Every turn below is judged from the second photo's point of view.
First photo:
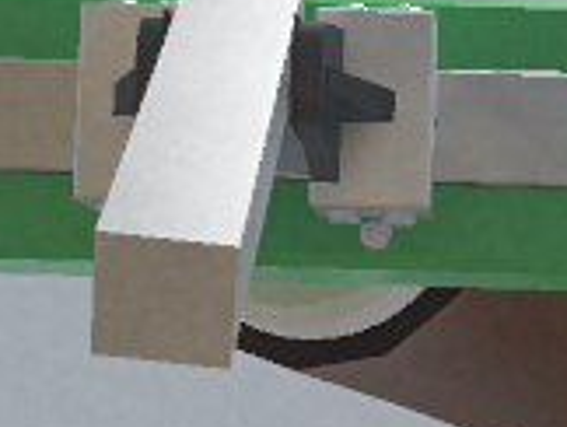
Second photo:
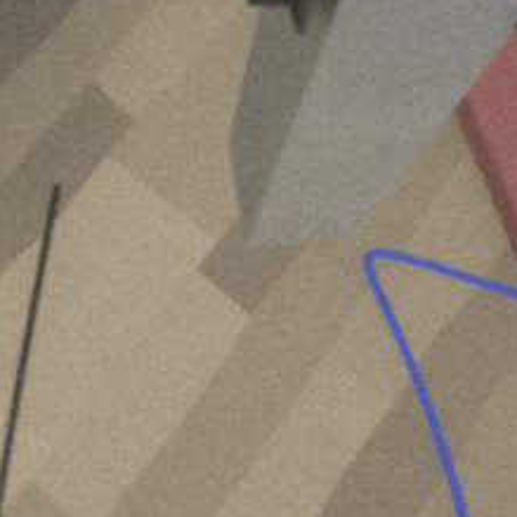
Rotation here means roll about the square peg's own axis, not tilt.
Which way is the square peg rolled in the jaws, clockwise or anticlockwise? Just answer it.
Anticlockwise

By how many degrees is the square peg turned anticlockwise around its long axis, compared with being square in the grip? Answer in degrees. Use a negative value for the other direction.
5
